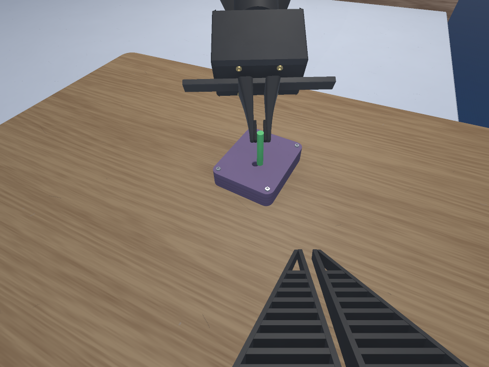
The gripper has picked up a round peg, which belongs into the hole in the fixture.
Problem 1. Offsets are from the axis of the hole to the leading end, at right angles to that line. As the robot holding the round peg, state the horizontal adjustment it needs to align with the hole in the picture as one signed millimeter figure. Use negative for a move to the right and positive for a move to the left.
+4.3 mm

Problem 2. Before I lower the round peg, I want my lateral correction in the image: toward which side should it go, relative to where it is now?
The left.
